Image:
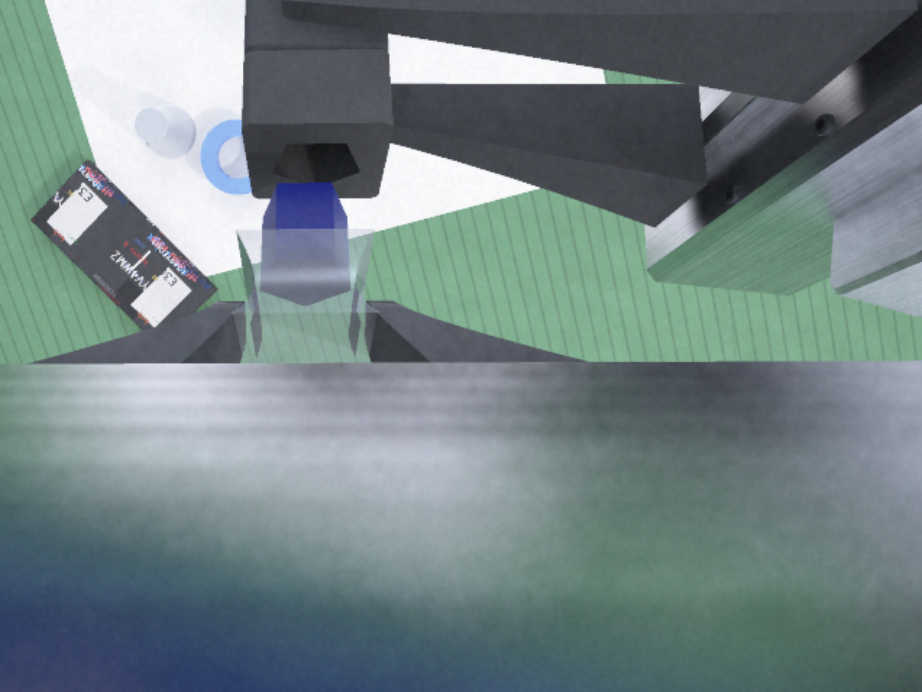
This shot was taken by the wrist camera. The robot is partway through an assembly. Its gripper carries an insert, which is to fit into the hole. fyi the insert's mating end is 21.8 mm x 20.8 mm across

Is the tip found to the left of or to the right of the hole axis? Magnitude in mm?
3.0 mm left

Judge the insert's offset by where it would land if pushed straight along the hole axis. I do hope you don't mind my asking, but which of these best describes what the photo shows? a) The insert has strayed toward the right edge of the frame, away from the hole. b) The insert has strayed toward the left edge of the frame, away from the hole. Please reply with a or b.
b

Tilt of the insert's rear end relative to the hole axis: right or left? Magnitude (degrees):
0 degrees

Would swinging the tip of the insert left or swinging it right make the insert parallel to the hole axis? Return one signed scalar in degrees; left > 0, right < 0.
0

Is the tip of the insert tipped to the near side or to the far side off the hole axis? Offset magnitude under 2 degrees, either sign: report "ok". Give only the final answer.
Far side

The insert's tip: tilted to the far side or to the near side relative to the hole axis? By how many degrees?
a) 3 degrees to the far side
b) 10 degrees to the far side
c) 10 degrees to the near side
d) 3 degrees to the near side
b

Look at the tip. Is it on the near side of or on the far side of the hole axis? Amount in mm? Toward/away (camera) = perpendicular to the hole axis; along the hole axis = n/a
1.8 mm to the near side

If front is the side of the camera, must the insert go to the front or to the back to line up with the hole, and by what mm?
To the back, 1.8 mm.

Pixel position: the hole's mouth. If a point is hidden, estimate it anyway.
[316, 165]

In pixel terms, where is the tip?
[304, 205]

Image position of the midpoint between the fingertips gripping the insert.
[305, 320]

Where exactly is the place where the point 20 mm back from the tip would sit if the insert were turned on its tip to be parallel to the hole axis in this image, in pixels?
[305, 279]

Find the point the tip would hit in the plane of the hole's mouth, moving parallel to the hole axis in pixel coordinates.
[304, 161]
